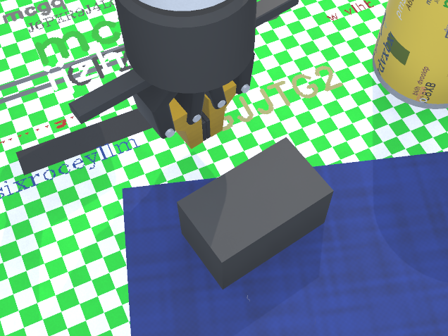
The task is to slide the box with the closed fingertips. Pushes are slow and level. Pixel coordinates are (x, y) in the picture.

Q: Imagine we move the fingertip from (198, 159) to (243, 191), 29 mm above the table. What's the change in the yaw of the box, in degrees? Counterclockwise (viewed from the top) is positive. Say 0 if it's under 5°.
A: 0
